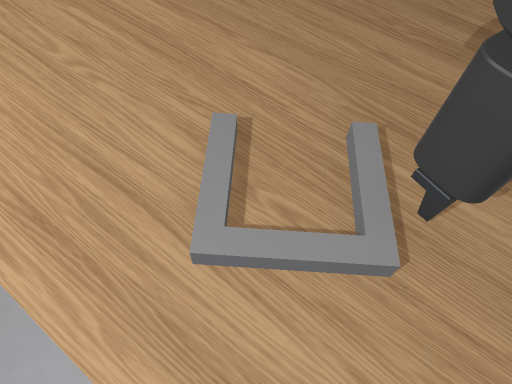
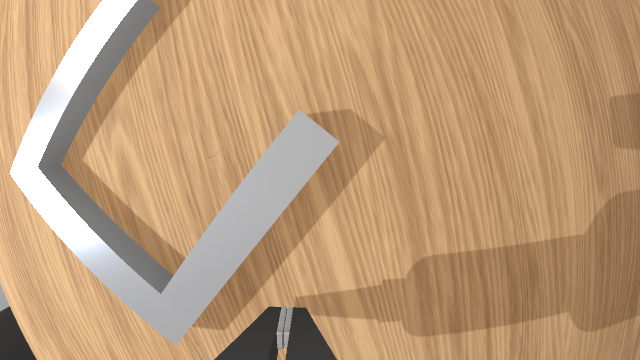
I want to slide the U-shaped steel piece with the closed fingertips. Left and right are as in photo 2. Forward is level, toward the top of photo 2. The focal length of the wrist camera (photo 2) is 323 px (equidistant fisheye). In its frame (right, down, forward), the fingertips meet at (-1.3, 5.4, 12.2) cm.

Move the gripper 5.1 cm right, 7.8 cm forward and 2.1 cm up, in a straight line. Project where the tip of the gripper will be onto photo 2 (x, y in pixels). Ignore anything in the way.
(443, 111)

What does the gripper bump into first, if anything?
Nothing
